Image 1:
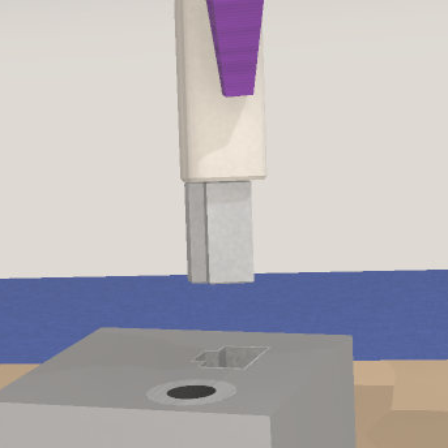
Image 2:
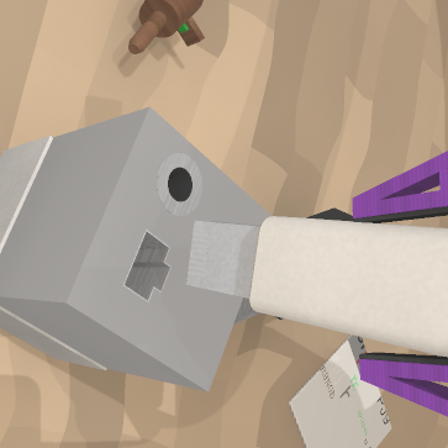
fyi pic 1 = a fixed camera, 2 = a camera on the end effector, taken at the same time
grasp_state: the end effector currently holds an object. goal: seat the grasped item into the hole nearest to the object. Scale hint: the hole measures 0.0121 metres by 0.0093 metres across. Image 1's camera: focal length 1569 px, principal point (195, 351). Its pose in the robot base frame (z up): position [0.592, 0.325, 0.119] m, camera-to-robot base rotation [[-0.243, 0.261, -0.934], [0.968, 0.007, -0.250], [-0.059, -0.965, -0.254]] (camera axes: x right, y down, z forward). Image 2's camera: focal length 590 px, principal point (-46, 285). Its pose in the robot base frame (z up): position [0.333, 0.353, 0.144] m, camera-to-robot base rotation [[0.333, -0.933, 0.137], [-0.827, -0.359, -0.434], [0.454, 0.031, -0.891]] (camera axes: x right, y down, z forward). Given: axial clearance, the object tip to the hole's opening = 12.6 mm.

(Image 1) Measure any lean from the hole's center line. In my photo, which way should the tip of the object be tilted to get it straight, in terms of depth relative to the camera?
Away from the camera
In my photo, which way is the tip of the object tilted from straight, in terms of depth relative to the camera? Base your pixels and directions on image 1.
Toward the camera
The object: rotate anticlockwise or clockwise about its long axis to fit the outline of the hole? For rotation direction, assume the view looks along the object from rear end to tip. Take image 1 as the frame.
Clockwise
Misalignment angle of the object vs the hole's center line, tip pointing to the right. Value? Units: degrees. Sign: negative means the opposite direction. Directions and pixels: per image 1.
-1
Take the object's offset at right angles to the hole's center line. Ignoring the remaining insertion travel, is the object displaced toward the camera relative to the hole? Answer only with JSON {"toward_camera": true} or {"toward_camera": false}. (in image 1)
{"toward_camera": true}
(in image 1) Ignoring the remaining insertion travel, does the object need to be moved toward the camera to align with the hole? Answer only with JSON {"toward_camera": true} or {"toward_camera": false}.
{"toward_camera": false}
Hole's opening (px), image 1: (234, 357)
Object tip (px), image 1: (226, 281)
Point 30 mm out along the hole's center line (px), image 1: (223, 163)
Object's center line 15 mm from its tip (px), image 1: (222, 180)
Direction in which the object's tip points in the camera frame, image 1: [0.03, 0.99, 0.11]
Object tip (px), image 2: (202, 252)
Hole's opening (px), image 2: (147, 266)
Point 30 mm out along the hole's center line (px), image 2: (290, 266)
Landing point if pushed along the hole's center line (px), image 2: (150, 254)
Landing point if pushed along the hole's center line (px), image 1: (230, 361)
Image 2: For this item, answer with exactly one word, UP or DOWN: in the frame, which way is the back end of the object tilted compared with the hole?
DOWN
